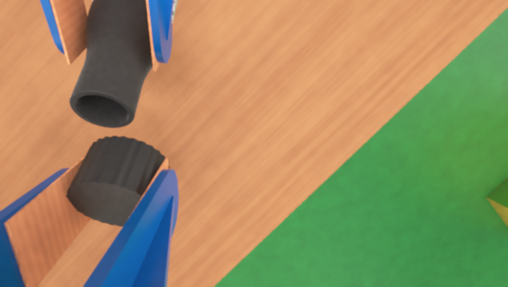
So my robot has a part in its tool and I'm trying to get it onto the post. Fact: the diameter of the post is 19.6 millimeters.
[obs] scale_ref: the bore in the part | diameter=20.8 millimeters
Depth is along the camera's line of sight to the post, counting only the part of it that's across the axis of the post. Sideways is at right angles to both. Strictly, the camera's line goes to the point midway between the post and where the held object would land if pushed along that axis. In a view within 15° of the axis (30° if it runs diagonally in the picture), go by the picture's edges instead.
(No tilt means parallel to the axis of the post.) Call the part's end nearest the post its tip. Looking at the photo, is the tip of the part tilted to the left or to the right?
To the right.
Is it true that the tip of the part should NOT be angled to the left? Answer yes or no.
no
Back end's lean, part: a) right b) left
b
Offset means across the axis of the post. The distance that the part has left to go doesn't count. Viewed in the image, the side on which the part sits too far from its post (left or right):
Right
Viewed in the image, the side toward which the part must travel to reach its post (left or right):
Left
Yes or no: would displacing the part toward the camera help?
Yes
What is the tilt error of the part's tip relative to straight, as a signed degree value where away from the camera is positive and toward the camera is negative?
+6.7°
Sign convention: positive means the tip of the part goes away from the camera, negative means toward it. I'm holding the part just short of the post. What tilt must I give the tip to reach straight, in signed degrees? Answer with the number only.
-6.7
